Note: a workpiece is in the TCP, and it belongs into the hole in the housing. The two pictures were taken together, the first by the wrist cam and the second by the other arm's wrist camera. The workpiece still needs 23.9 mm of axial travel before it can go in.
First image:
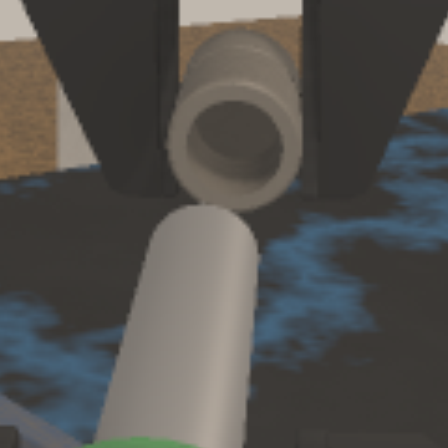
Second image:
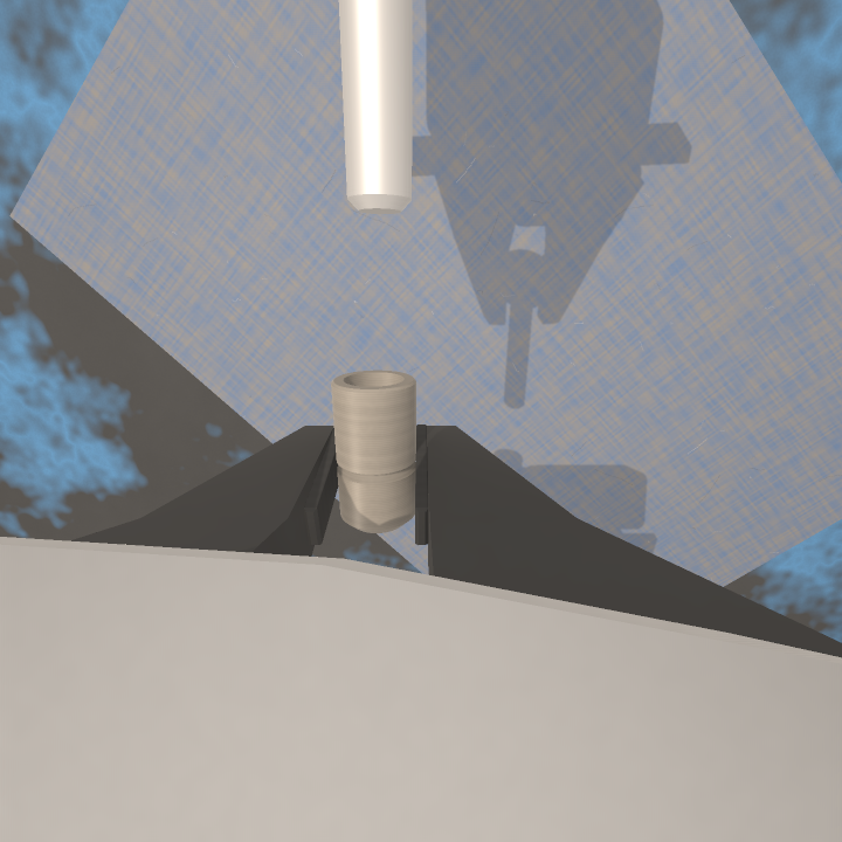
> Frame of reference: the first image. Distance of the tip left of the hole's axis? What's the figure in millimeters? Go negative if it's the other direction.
1
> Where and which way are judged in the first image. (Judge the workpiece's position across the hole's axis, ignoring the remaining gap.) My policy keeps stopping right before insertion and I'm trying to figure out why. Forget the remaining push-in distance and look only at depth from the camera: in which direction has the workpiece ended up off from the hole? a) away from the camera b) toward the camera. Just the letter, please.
a
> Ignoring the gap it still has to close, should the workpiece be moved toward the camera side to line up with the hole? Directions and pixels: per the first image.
Yes
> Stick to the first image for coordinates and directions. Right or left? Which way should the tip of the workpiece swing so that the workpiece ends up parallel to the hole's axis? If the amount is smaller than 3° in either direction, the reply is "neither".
neither
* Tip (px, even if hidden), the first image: (205, 250)
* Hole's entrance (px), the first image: (234, 148)
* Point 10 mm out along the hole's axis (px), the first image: (230, 180)
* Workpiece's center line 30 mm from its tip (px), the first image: (174, 420)
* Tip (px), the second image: (379, 211)
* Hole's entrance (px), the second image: (373, 379)
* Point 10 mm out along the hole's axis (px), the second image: (371, 313)
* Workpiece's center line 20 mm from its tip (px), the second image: (376, 36)
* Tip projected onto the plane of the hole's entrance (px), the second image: (384, 376)
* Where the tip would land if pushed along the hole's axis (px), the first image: (218, 163)
